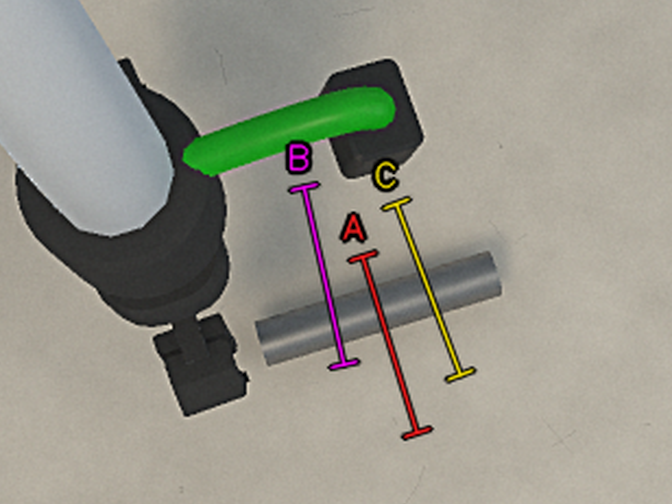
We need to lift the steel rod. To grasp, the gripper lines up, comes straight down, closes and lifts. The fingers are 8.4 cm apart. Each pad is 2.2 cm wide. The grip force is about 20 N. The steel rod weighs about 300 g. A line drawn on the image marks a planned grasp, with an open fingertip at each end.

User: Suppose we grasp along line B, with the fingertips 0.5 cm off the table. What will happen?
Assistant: It's held firmly, and lifts cleanly.
